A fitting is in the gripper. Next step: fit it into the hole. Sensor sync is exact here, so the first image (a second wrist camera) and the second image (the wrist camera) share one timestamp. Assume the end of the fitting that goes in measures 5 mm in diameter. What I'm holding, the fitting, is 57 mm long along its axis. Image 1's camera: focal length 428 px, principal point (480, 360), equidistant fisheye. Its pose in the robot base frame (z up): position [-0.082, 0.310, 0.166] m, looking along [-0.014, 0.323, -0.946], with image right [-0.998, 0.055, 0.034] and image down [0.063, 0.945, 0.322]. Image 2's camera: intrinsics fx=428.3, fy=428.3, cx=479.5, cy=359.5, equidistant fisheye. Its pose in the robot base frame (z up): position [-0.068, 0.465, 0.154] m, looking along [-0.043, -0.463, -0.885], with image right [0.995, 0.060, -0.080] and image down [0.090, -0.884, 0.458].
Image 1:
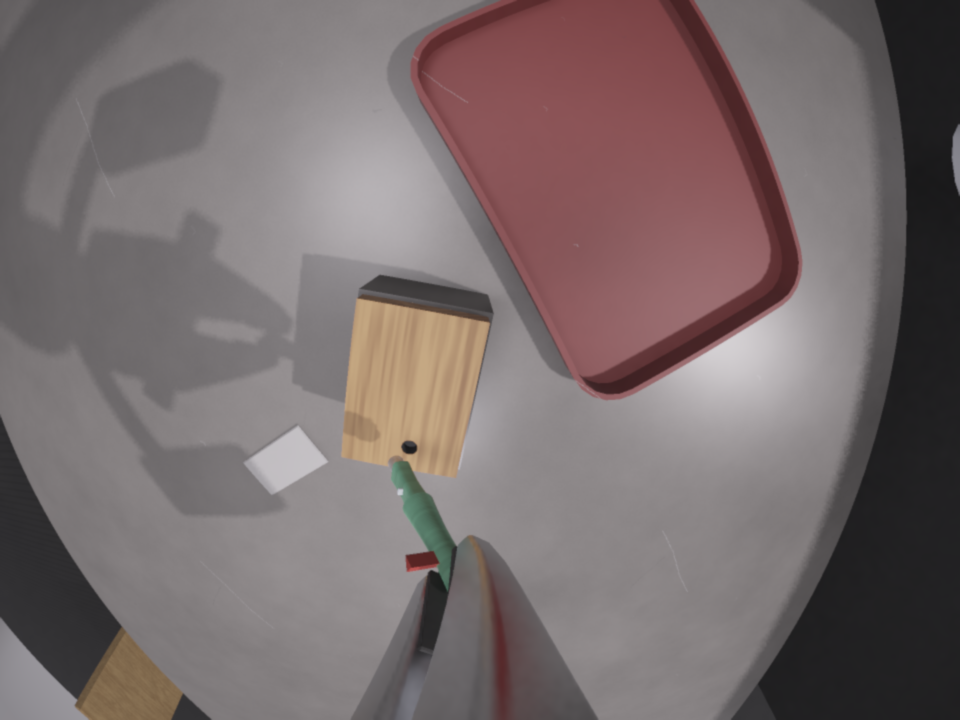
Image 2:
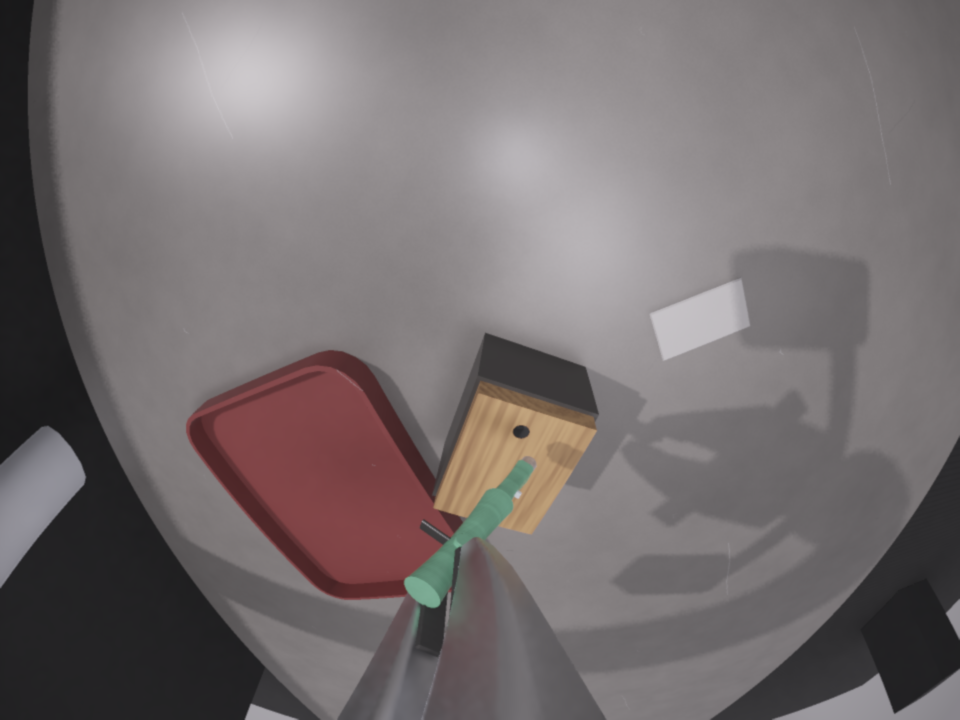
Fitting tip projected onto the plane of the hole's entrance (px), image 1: (400, 442)
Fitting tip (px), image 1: (395, 461)
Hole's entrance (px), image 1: (409, 447)
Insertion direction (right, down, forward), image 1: [-0.03, -0.32, 0.95]
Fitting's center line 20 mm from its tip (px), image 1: (416, 501)
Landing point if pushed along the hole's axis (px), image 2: (528, 438)
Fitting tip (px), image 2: (529, 462)
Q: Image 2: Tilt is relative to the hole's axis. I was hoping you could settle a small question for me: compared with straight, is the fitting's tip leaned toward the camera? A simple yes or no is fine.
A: No
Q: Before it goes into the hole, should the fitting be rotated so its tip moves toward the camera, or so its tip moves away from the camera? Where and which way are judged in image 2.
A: It should be rotated so its tip moves toward the camera.
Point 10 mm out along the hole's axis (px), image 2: (521, 451)
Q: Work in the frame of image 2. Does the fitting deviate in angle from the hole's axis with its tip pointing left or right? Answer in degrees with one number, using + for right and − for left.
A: 23
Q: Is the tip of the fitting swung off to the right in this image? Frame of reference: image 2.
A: Yes.
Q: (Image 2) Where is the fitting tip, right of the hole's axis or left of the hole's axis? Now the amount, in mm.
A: 2.4 mm right
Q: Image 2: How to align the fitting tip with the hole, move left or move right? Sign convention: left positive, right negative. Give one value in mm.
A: 2.4
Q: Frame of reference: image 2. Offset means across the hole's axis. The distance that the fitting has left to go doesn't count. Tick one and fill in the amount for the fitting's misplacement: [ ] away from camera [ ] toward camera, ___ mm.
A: Away from camera, 2.6 mm
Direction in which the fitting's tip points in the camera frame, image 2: [0.47, -0.29, 0.83]
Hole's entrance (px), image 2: (521, 431)
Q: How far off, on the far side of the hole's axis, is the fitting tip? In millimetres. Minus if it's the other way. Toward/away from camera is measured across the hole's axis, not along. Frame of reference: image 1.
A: -1.2
